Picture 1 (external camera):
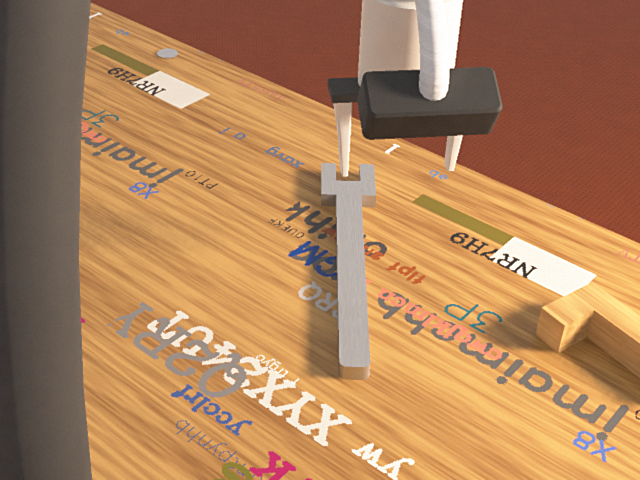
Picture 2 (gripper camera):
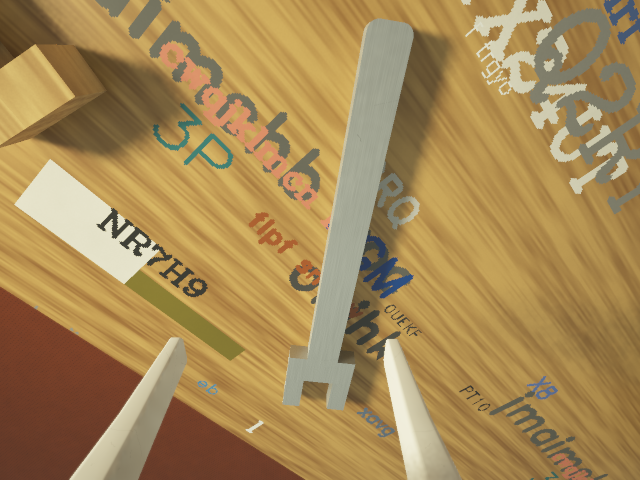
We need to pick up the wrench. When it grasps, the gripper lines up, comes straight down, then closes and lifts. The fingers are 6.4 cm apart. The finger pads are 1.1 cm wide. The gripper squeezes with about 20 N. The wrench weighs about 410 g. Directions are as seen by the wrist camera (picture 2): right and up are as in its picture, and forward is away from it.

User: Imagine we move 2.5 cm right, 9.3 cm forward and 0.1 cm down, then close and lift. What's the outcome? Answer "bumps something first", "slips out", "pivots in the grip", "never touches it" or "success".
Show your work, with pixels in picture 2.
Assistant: Open fingertips: (287, 301) and (398, 302)
Their height above the table: 0.5 cm
Way in: clear.
The fingers overlap it by 0.6 cm from their tips.
Width at the pads: 1.9 cm
Once gripped, the pads press on it about 5° from head-on.
Weight: about 410 g
Center of mass: (338, 276), 1.8 cm horizontally from the middle of where it's gripped
The pads can hold that.
Answer: success
